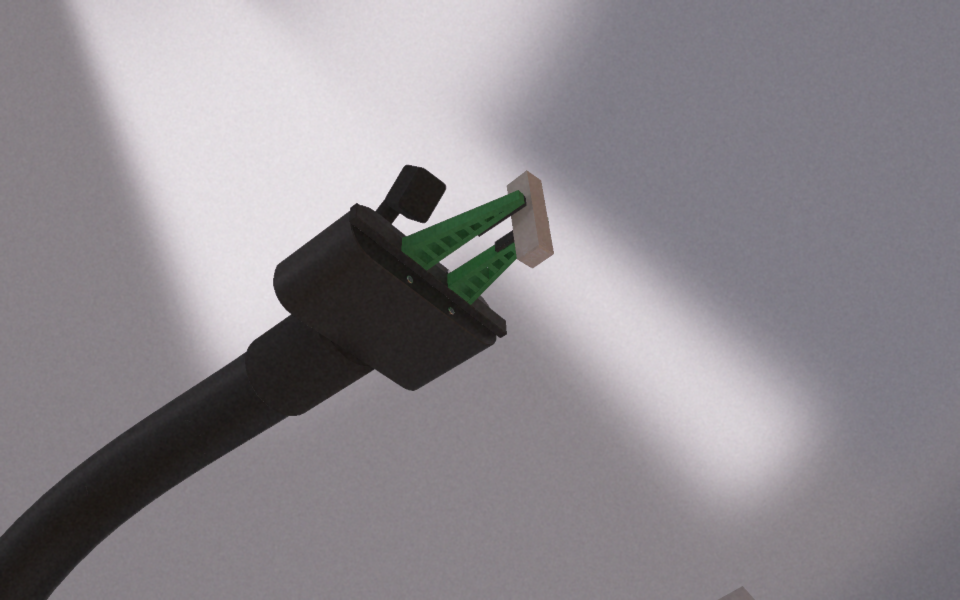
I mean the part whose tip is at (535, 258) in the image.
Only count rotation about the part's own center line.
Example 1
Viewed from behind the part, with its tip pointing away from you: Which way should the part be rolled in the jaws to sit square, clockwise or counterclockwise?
counterclockwise
